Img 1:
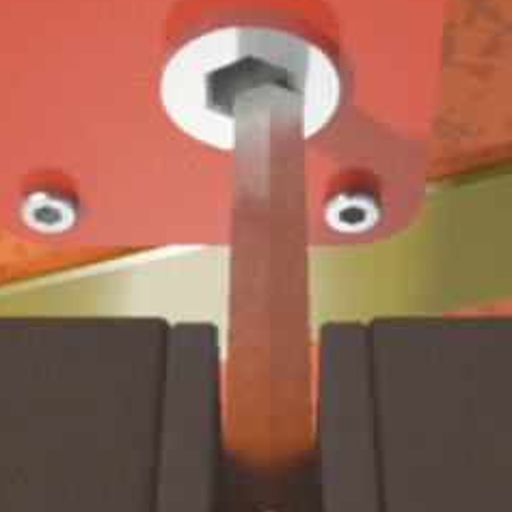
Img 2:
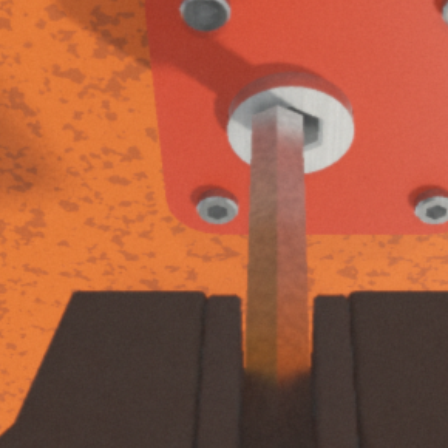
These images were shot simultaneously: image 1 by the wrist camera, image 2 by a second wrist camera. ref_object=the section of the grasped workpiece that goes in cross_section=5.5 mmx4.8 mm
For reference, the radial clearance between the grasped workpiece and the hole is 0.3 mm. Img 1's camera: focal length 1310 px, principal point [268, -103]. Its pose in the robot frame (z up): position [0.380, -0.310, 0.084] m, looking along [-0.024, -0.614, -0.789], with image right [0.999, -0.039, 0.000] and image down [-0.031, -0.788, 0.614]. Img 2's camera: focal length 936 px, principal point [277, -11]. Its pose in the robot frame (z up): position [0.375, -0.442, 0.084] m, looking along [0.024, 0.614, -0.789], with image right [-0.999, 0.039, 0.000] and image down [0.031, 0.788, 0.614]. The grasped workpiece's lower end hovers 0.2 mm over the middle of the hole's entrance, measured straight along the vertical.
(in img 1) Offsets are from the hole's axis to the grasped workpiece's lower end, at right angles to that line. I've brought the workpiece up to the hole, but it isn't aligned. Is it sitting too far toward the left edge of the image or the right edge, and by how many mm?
The right edge, 1.3 mm

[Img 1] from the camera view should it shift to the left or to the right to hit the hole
to the left

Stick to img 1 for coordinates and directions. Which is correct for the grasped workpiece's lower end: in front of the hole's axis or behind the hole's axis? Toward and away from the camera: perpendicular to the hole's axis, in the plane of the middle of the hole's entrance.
Behind
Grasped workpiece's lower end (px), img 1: [268, 107]
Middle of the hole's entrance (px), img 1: [250, 91]
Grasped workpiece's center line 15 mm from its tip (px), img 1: [268, 290]
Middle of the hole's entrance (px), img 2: [290, 132]
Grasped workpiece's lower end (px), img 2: [277, 123]
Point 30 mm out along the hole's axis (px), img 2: [295, 441]
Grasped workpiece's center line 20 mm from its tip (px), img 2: [277, 308]
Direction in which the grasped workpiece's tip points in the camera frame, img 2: [0.00, -0.61, 0.79]
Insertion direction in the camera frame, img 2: [0.00, -0.61, 0.79]
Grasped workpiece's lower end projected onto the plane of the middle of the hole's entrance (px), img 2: [277, 122]
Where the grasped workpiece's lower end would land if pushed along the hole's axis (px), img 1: [268, 105]

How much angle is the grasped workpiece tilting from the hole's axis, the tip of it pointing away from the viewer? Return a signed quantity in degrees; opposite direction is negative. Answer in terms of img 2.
0.0
